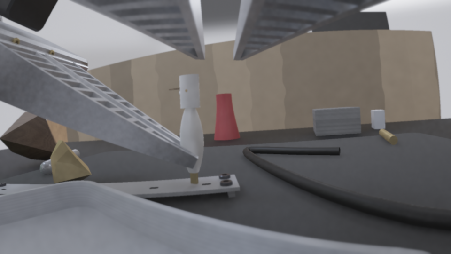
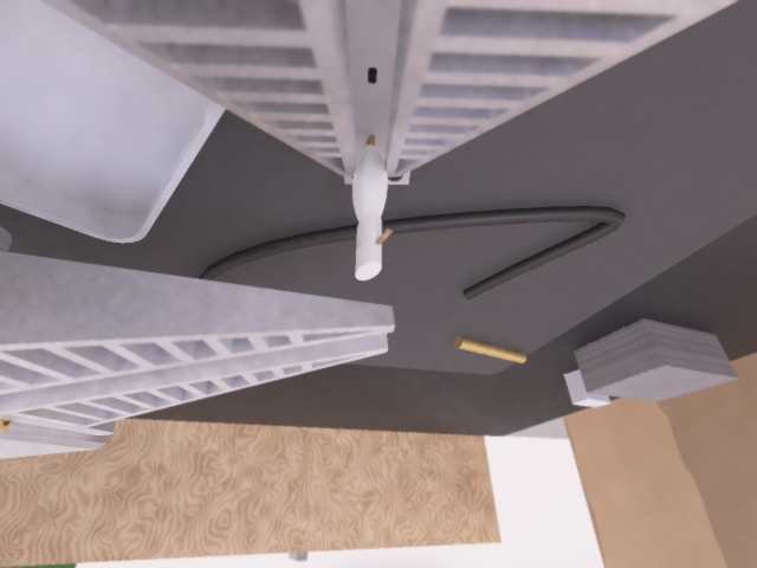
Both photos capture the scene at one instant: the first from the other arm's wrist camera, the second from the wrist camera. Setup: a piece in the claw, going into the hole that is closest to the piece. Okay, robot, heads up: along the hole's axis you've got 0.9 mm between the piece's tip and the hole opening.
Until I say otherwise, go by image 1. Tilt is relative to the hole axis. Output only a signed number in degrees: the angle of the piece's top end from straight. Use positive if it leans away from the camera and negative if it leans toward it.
-2

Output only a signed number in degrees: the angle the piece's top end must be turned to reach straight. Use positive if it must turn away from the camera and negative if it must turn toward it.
2

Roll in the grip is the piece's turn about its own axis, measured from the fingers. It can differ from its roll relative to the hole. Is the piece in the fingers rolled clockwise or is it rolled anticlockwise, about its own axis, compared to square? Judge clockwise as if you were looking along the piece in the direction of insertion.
clockwise

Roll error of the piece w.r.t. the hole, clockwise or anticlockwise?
clockwise

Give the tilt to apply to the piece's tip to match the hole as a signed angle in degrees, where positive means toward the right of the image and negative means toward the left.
+2°

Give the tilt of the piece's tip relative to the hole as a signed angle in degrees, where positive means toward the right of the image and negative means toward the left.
-2°

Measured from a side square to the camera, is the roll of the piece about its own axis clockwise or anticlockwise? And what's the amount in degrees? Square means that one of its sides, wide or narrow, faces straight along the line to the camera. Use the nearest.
Hard to tell from this view: probably between 55 degrees clockwise and 6 degrees anticlockwise. A closer look or another angle would help.

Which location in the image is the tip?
[194, 183]

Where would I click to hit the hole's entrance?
[206, 184]

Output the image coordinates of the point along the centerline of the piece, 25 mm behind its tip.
[191, 130]

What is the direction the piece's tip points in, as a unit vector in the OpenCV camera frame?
[0.04, 1.00, 0.09]

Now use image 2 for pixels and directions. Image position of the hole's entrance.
[371, 151]

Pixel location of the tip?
[370, 138]

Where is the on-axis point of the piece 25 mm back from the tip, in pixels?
[369, 197]

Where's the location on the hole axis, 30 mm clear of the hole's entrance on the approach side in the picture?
[372, 218]

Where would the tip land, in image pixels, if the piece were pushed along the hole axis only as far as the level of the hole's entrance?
[370, 137]

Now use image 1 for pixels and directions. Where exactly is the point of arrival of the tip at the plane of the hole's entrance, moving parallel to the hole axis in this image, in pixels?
[194, 185]
